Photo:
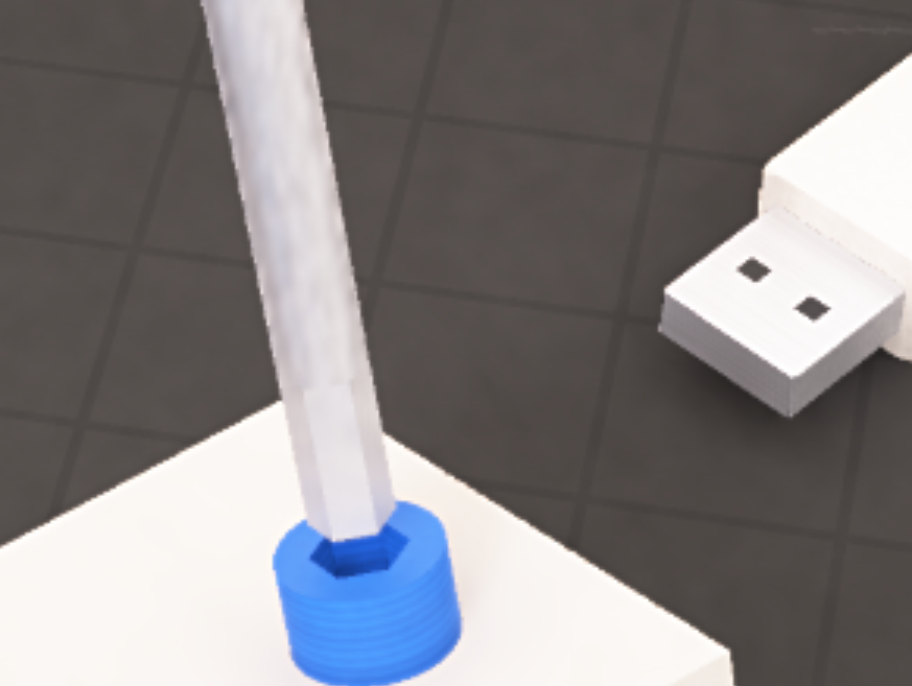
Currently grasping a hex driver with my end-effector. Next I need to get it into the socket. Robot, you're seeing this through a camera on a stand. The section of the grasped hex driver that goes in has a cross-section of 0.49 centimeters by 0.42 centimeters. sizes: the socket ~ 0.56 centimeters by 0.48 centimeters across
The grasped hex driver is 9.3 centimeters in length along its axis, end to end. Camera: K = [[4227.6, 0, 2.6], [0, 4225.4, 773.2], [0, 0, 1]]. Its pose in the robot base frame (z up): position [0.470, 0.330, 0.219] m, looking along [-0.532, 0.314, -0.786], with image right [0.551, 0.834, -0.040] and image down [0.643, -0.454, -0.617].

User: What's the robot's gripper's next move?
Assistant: It's lined up and straight, so slide it straight in.
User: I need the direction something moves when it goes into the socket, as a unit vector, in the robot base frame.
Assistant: [0.31, 0.00, -0.95]
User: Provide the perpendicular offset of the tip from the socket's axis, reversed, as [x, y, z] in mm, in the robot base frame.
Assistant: [0.1, 0.0, 0.0]
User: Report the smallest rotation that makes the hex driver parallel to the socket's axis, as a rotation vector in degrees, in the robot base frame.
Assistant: [0, 0, 0]
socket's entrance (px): (359, 549)
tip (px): (352, 520)
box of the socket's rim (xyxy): [310, 521, 407, 577]
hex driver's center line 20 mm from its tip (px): (290, 198)
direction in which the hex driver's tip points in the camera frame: [0.21, 0.78, 0.59]
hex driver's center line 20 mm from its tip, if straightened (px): (290, 198)
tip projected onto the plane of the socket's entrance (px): (358, 548)
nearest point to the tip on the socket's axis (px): (353, 521)
